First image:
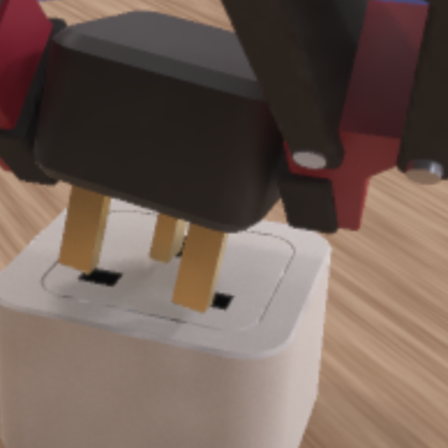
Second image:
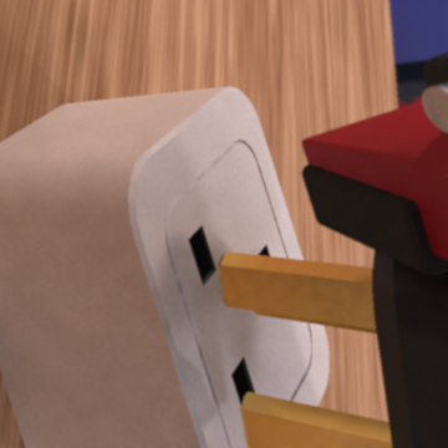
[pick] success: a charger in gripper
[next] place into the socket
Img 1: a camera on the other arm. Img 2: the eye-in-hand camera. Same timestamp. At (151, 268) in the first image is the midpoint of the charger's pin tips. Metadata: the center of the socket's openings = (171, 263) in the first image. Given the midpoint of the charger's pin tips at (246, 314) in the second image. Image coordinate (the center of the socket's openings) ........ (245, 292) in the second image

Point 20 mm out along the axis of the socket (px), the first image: (173, 170)
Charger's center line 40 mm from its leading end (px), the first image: (196, 60)
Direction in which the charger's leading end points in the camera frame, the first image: [-0.20, 0.92, 0.33]
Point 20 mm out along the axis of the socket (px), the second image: (388, 306)
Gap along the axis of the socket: 3.3 mm
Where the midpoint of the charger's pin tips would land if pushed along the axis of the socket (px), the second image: (224, 311)
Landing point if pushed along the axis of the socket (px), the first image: (151, 283)

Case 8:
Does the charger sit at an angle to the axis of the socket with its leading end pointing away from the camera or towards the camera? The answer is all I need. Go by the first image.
Towards

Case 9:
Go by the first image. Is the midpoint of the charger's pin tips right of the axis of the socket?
No

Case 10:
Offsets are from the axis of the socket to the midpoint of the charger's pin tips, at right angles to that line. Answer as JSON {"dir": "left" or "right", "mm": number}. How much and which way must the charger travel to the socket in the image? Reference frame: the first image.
{"dir": "right", "mm": 3.8}

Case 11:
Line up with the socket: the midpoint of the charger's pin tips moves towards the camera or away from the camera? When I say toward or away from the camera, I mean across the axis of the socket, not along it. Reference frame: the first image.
Away

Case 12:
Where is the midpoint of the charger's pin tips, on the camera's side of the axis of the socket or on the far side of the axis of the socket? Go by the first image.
Camera's side

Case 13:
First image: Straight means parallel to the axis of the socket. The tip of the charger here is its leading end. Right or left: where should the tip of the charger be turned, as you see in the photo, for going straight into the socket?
right

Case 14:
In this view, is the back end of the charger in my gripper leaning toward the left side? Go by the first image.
No

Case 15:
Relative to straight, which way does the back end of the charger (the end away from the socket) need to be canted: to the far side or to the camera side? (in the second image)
Camera side

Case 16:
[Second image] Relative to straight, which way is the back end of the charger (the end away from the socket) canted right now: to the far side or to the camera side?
Far side
